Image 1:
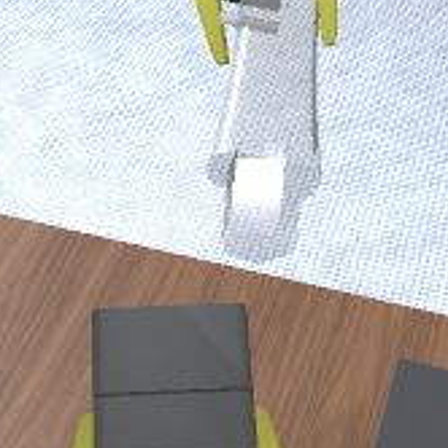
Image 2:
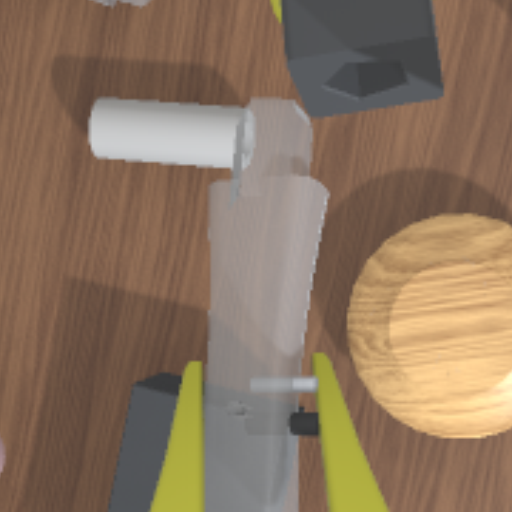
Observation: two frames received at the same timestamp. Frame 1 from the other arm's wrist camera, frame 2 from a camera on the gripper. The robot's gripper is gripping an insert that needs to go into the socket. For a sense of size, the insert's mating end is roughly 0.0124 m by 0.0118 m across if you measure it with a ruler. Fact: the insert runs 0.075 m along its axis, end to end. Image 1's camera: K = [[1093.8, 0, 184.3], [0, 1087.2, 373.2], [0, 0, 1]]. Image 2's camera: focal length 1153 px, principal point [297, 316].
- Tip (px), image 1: [256, 248]
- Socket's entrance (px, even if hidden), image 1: [170, 339]
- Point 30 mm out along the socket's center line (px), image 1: [163, 189]
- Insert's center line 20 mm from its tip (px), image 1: [266, 144]
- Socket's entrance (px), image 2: [368, 80]
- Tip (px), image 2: [274, 110]
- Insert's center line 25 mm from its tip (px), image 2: [262, 259]
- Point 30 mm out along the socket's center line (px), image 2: [386, 246]
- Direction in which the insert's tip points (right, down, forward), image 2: [0.07, -0.97, 0.25]
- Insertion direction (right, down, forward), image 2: [-0.08, -0.96, 0.26]
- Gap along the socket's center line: 9 mm
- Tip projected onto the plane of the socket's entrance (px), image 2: [270, 59]
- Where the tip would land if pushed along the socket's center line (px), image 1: [260, 297]
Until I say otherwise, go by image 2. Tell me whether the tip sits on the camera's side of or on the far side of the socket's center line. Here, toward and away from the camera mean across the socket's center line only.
Camera's side
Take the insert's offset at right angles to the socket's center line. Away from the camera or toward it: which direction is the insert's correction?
Away from the camera.
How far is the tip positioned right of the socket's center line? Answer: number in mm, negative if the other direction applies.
-16
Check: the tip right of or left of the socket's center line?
Left
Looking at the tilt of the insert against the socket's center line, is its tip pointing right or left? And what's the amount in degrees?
9° right
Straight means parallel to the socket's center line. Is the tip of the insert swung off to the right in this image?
Yes.
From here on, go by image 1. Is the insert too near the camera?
Yes
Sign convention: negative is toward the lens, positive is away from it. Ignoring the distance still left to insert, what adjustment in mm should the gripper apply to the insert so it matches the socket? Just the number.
12
